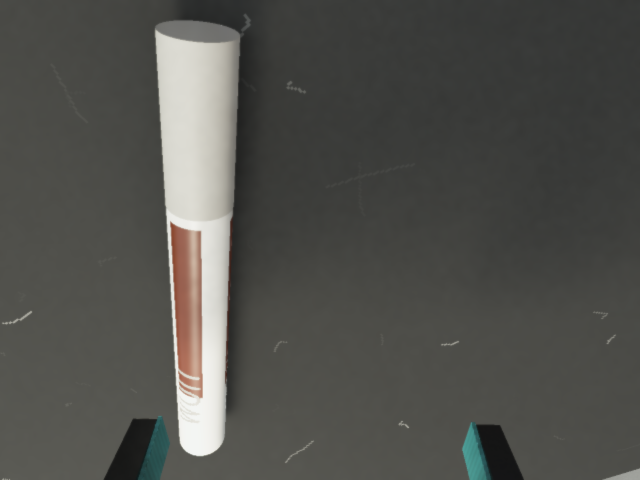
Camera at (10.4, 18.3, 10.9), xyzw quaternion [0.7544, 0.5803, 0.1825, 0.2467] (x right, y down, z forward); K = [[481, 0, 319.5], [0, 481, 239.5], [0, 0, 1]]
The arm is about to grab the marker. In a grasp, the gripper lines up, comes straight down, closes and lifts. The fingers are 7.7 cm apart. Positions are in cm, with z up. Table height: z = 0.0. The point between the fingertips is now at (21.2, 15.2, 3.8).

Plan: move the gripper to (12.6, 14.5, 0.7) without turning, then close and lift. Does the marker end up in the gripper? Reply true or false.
true

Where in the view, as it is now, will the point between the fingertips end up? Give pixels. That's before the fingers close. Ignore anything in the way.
(179, 76)

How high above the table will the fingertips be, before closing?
0.7 cm

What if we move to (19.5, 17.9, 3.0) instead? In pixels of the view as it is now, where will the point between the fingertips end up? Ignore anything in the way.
(406, 349)

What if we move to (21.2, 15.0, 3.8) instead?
(308, 433)

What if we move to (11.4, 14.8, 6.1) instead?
(29, 111)
